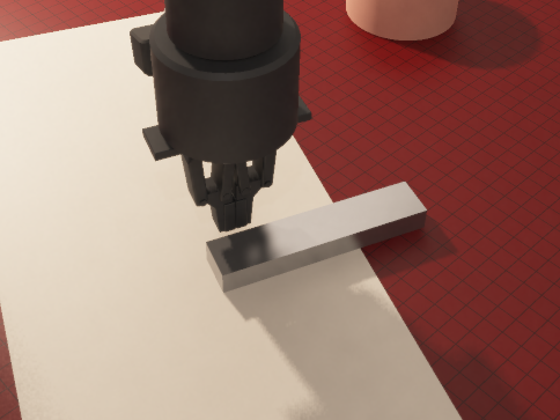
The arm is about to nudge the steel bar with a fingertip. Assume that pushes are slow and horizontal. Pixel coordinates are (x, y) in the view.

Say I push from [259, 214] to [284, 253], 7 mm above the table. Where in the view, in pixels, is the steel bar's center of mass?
[318, 234]

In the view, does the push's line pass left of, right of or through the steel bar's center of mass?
Left of it

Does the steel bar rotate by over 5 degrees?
Yes
